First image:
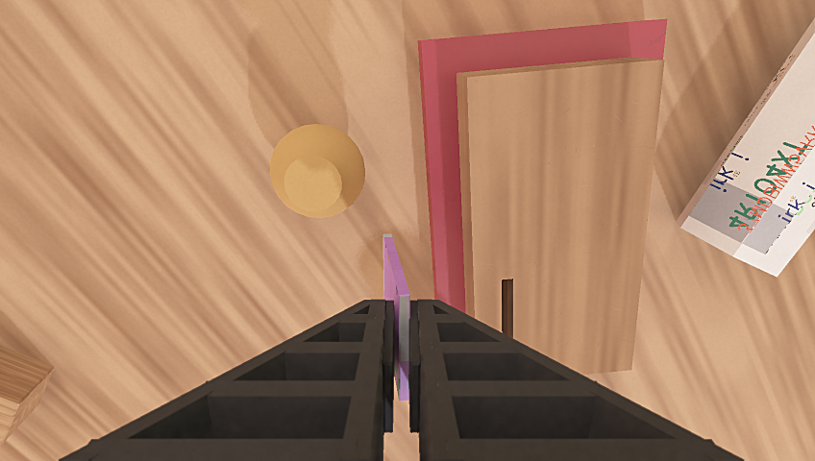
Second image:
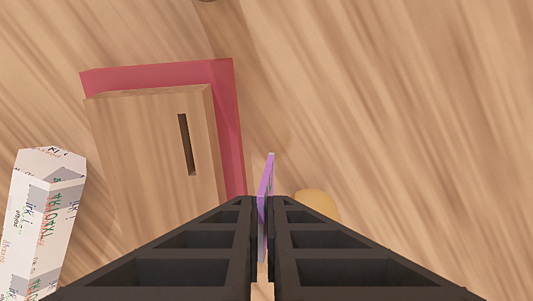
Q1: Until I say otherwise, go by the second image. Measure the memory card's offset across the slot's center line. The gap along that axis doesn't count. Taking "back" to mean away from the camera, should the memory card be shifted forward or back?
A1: forward
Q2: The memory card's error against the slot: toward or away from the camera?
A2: Away
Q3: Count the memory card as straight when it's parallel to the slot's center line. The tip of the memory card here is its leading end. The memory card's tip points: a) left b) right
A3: b
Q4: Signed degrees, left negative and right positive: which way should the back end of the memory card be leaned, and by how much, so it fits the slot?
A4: +4°
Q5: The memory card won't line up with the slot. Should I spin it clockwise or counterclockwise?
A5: Spin it 5° counterclockwise.
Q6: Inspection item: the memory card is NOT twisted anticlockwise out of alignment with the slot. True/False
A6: True
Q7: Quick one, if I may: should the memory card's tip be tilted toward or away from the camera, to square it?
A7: Away
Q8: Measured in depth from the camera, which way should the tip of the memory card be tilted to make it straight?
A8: Away from the camera
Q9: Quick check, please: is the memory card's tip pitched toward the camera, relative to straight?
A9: Yes
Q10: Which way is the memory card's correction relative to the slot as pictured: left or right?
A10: Left
